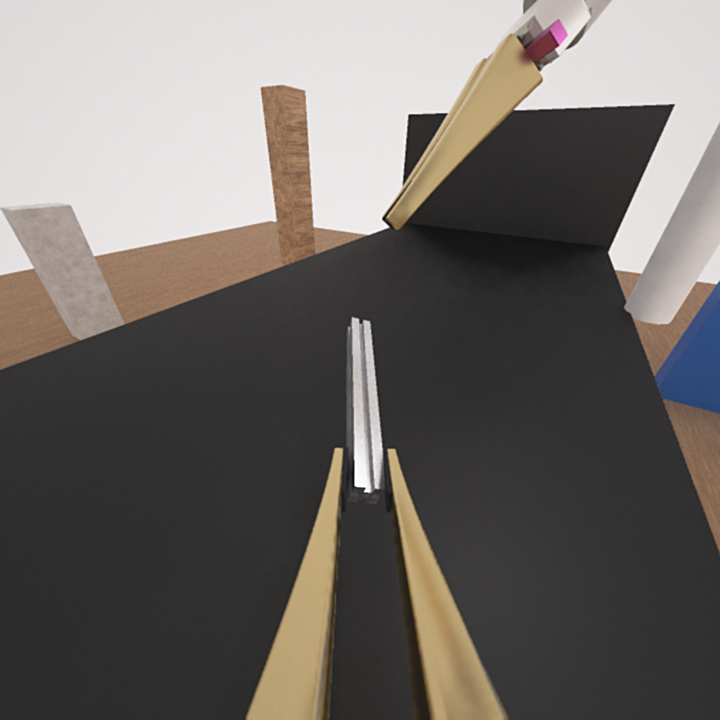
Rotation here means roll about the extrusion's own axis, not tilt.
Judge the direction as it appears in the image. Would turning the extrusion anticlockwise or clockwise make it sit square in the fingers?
Anticlockwise
